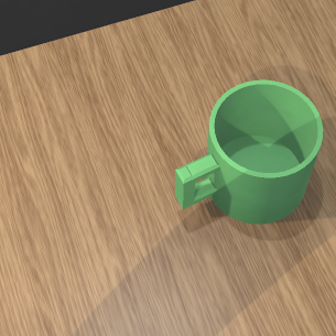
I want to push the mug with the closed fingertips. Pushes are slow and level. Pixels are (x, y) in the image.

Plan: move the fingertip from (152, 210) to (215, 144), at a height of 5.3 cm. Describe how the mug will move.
It slides, and turns clockwise by about 20° (seen from above).
